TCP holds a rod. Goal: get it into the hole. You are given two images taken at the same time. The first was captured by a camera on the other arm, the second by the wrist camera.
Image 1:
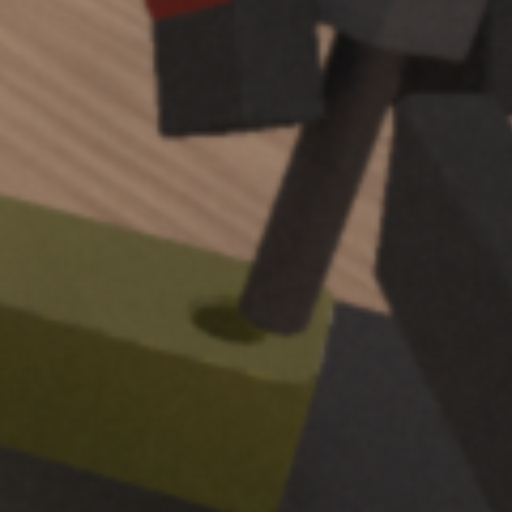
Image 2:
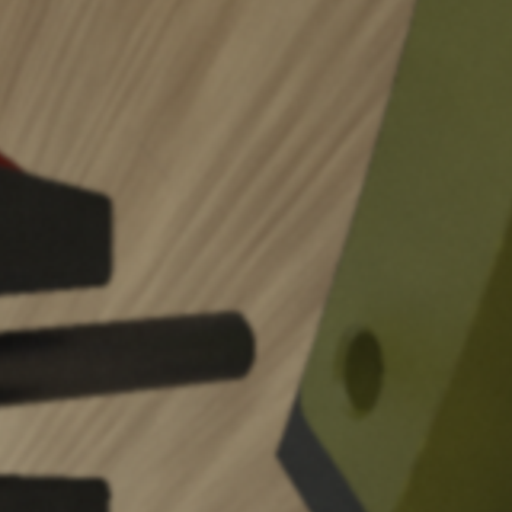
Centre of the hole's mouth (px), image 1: (231, 318)
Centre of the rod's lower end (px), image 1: (270, 320)
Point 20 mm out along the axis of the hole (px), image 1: (267, 185)
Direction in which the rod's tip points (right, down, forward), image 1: [-0.22, 0.88, 0.42]
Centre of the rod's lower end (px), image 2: (240, 344)
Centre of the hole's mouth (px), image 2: (357, 371)
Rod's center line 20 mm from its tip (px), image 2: (94, 359)
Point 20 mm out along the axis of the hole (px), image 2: (203, 366)
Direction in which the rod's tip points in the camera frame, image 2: [0.94, -0.10, 0.33]
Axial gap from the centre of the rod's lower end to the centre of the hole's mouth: 9.0 mm
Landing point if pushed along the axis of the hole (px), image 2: (303, 347)
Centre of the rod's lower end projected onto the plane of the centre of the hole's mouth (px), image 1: (253, 380)
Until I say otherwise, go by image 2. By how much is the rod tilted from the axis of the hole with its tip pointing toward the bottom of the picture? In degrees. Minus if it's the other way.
-7
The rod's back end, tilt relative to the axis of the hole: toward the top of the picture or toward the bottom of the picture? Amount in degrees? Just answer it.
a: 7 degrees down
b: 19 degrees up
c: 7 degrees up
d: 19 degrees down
a
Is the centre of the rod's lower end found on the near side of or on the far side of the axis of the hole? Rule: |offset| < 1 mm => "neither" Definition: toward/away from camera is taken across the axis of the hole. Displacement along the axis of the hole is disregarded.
Far side
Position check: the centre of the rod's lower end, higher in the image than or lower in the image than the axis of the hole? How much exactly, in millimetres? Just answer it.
2.7 mm higher
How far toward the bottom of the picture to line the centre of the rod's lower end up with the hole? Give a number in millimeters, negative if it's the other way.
2.7
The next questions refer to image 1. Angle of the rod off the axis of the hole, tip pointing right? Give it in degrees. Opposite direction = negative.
-4
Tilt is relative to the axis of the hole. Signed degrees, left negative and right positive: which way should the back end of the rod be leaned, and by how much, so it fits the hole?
-4°
